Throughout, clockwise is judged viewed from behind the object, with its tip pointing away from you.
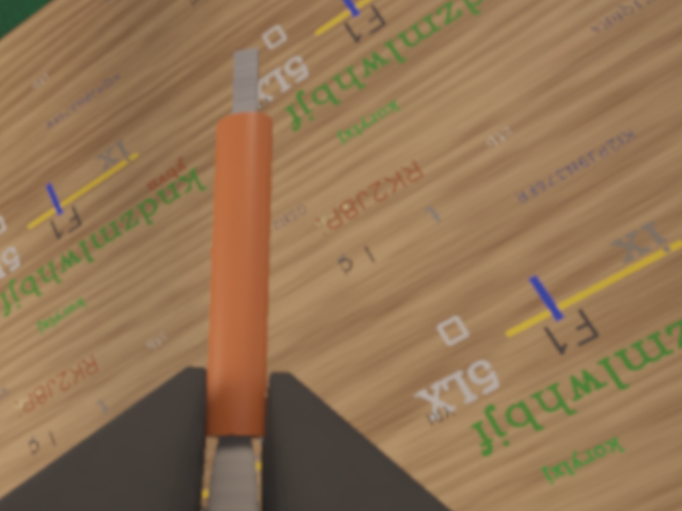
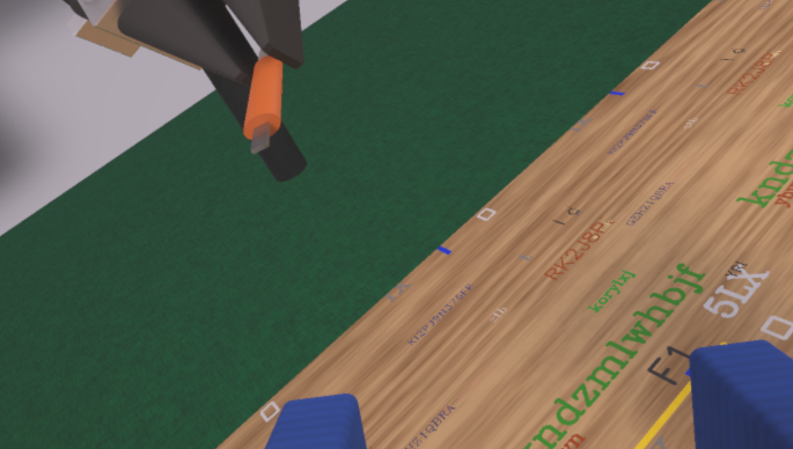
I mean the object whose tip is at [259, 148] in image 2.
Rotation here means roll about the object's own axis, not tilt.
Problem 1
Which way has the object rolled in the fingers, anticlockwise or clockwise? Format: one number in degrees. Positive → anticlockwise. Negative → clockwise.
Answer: 19
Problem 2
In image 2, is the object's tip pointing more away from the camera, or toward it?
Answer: Toward
